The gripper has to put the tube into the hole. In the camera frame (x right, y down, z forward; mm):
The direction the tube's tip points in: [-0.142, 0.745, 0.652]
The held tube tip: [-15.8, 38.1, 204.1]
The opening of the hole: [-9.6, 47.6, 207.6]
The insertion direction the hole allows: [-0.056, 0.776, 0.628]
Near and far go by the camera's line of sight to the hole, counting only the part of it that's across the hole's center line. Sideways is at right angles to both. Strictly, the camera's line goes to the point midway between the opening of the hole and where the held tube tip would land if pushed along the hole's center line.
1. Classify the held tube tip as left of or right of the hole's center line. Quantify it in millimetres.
Left, 6.7 mm
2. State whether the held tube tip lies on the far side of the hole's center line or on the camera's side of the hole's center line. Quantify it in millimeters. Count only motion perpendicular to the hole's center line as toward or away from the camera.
Far side, 3.5 mm
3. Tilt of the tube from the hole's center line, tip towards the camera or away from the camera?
Away
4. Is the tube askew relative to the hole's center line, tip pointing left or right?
Left
